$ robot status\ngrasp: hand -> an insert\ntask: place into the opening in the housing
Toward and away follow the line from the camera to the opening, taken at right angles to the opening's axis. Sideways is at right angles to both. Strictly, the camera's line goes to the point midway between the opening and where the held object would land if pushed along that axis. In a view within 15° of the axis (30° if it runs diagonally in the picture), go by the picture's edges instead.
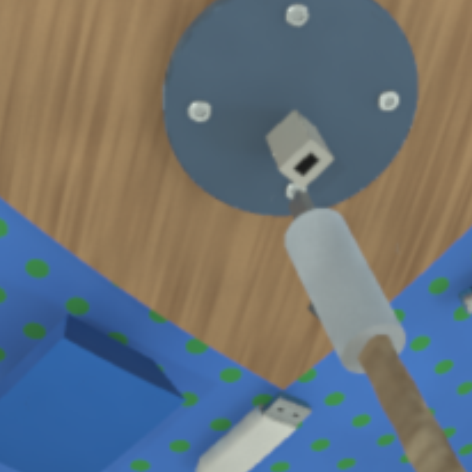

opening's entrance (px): [306, 164]
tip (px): [297, 199]
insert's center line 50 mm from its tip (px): [392, 384]
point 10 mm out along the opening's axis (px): [318, 187]
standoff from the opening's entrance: 0.99 cm
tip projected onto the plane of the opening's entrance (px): [287, 176]
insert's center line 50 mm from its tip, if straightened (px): [376, 369]
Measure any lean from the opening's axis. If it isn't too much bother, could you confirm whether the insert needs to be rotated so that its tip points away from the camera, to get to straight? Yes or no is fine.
Yes
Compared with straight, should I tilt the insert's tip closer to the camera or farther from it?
Farther from the camera.
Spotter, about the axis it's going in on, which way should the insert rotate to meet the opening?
Clockwise
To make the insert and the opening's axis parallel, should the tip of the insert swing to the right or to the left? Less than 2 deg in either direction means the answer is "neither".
neither
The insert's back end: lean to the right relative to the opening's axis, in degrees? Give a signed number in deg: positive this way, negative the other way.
1
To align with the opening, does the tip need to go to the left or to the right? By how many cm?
right, 0.46 cm
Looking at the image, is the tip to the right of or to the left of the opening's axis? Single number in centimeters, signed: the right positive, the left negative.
-0.46
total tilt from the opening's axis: 5 deg
